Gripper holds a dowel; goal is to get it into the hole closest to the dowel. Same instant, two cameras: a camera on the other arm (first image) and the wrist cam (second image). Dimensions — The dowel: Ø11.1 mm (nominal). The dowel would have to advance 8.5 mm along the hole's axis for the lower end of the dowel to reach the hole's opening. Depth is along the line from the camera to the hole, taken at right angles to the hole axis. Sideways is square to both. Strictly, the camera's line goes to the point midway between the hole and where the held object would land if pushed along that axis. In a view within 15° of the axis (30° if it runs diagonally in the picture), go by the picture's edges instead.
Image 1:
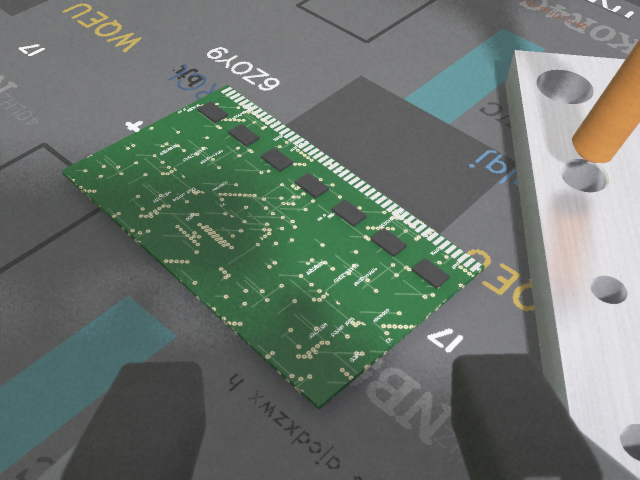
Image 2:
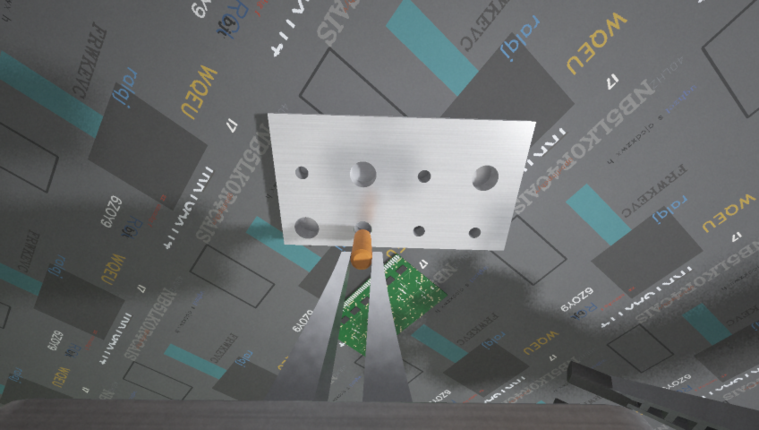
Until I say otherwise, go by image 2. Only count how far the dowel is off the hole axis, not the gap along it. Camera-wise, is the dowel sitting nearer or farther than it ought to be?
farther
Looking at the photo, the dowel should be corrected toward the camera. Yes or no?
Yes
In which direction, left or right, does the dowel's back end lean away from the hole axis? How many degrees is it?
right, 1 degree
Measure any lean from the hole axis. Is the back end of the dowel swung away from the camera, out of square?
No
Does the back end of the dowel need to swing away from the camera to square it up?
Yes
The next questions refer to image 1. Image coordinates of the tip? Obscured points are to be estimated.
(589, 151)
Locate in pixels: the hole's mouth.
(584, 175)
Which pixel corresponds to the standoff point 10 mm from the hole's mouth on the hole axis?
(595, 145)
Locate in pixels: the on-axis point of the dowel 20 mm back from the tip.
(632, 91)
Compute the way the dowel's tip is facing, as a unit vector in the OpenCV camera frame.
[-0.24, 0.61, 0.76]
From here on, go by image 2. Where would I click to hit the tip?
(362, 236)
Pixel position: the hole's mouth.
(362, 229)
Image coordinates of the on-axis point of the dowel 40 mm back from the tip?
(361, 259)
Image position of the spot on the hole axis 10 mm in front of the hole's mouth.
(361, 236)
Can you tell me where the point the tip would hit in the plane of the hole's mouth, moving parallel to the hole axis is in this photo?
(363, 231)
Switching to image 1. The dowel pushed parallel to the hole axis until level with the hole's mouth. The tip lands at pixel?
(579, 175)
